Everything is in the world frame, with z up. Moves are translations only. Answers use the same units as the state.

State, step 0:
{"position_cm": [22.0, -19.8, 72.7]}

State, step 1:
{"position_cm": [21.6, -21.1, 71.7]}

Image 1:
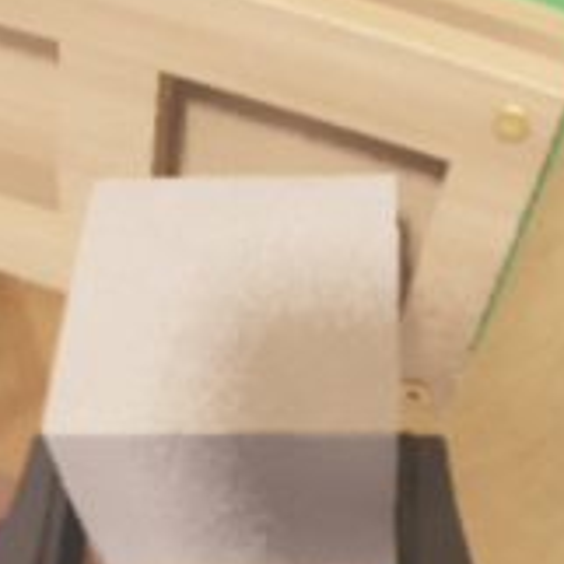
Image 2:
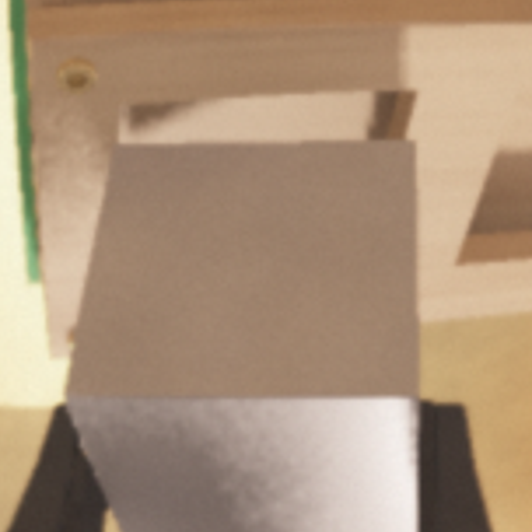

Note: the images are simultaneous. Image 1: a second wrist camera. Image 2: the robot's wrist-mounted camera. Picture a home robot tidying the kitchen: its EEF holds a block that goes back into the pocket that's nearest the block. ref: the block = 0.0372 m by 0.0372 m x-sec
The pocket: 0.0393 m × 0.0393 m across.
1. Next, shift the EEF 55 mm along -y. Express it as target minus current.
[0.0, -5.5, 0.0]
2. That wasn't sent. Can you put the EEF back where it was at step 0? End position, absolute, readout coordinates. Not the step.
[22.0, -19.8, 72.7]
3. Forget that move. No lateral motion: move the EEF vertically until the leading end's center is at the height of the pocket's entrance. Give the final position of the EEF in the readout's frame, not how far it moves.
[21.6, -21.1, 70.8]
